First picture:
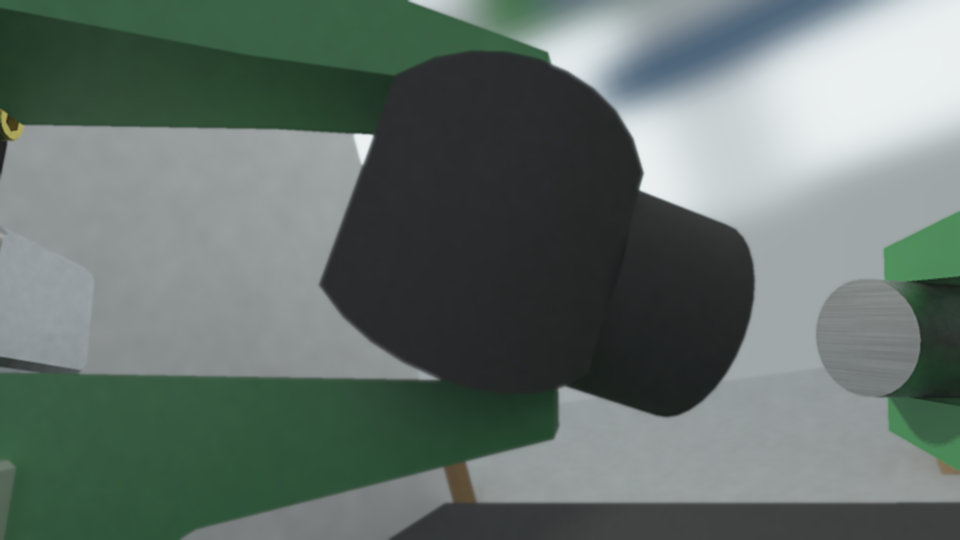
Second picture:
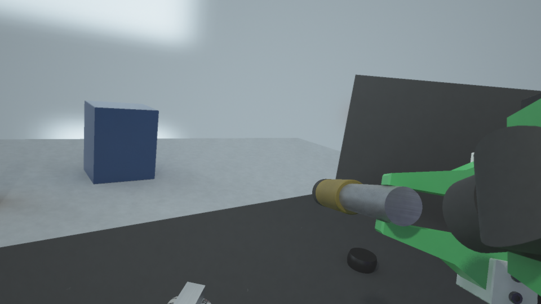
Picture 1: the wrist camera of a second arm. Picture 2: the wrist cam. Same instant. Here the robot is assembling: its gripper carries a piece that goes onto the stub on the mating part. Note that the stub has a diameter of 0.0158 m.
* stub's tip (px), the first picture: [862, 337]
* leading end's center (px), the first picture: [685, 318]
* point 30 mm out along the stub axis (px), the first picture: [662, 329]
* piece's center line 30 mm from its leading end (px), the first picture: [430, 227]
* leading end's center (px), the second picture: [476, 214]
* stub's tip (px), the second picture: [403, 206]
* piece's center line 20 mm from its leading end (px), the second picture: [535, 201]
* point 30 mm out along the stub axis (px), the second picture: [453, 215]
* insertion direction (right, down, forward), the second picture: [-0.09, 0.08, 0.99]
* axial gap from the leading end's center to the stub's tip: 31 mm
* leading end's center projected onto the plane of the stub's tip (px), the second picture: [419, 205]
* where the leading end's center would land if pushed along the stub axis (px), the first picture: [910, 328]

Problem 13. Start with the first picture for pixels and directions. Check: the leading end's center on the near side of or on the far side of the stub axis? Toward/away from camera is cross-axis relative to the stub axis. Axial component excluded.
near side

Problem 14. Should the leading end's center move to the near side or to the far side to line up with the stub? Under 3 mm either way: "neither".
far side

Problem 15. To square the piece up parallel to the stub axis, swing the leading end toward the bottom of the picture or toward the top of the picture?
up

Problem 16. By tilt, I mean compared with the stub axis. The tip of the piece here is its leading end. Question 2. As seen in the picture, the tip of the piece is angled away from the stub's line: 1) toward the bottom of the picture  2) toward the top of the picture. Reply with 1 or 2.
1

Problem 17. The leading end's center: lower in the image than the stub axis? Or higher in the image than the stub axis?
higher

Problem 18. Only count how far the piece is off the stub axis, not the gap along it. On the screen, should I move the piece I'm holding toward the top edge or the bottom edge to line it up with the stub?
bottom

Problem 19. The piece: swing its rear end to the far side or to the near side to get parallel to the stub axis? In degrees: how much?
near side, 1°
